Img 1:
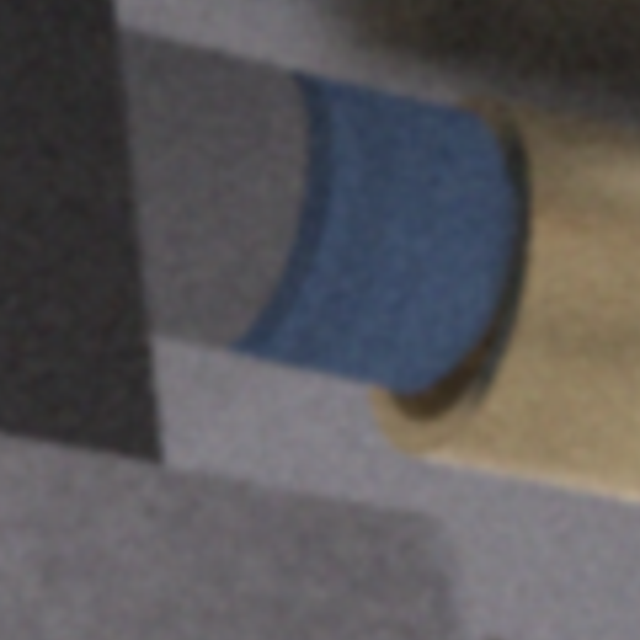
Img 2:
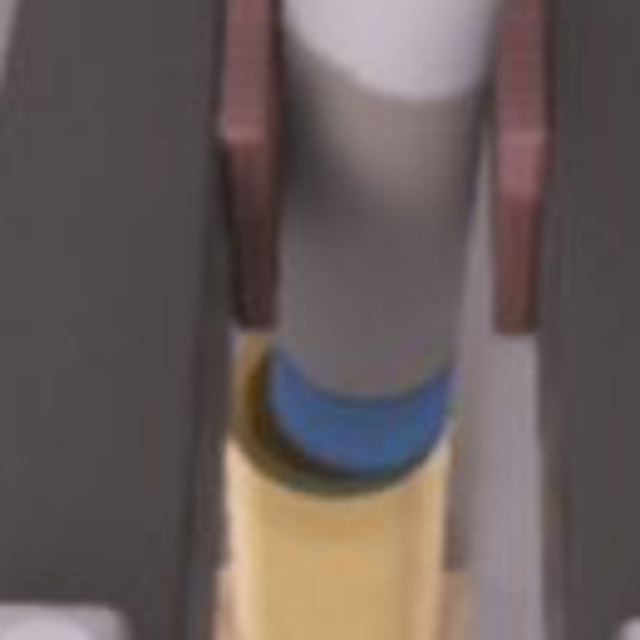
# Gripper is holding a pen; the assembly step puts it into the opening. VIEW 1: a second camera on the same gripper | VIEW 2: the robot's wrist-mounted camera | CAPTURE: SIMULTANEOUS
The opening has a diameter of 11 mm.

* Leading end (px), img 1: (455, 256)
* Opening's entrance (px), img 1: (444, 274)
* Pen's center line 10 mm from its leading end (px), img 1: (201, 196)
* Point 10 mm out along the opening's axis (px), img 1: (189, 221)
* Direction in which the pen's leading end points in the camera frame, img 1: [0.95, 0.22, 0.21]
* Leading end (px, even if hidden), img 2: (360, 401)
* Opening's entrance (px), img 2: (336, 400)
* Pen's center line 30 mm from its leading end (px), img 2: (386, 79)
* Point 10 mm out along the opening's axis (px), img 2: (336, 304)
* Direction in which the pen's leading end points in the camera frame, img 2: [-0.02, 0.63, 0.78]
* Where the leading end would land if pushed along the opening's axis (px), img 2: (360, 404)
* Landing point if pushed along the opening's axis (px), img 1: (462, 258)
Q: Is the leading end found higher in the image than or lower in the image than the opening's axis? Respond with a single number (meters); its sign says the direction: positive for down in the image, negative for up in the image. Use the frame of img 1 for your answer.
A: -0.001
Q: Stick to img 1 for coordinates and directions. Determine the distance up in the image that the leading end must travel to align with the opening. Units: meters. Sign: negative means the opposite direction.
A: -0.001
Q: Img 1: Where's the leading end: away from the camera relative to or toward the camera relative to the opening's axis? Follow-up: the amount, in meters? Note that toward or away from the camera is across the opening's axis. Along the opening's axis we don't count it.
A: Toward, 0.001 m
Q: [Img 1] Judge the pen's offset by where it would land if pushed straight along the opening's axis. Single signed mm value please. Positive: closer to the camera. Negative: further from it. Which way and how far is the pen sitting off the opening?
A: 1
